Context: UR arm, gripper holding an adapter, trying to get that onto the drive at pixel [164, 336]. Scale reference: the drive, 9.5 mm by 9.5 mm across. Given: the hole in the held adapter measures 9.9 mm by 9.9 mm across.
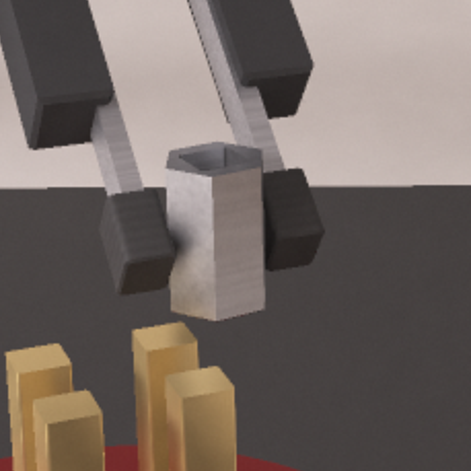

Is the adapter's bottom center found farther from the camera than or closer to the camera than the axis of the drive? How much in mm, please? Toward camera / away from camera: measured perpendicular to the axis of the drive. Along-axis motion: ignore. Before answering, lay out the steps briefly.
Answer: Bottom at x=219, y=300, drive at x=164, y=336
Gap along the axis ≈ 3.0 mm
Pushed straight on, it lands at x=219, y=316
Its miss has a component of 17.1 px farther from the camera
Scale that way ≈ 2.29 px/mm
Offset = 17.1 / 2.29 = 7.5 mm
Answer: farther, 7.5 mm
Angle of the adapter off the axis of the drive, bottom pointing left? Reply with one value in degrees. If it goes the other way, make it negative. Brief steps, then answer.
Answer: Bottom at x=219, y=300
20 mm back along its center line: x=215, y=197
If it were straight, that would be at x=215, y=197
The difference has a component of 0.0 px right
At about 5.66 px/mm, that's 0.0 / 5.66 = 0.0 mm
Its top leans asin(0.0 / 20) = 0° that way
Answer: 0
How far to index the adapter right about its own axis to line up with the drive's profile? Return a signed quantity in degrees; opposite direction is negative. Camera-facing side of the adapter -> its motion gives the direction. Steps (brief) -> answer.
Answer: Across its bottom, its midline runs from x=174, y=311 to x=262, y=290
Matched to the drive, that would run from x=171, y=309 to x=265, y=292
So it's rolled about 9° right
Answer: -9
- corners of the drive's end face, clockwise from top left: x=131, y=330, x=182, y=321, x=198, y=341, x=146, y=351
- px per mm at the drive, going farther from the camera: 2.3
